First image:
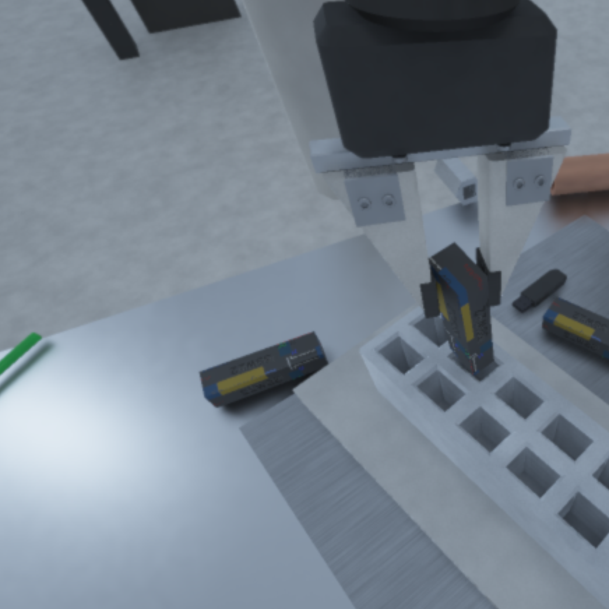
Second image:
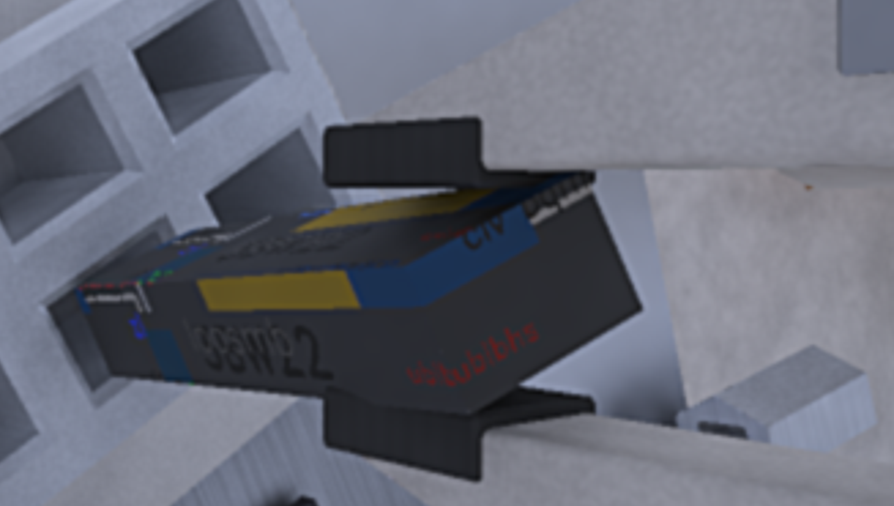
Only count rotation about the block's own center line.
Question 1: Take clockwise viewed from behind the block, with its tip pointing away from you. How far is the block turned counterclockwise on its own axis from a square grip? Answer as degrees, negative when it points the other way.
23

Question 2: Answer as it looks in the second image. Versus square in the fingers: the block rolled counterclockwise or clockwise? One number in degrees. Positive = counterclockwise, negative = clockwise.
23

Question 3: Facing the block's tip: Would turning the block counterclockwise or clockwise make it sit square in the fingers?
Counterclockwise

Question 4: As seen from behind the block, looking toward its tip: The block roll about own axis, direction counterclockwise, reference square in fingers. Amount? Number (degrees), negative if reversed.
23
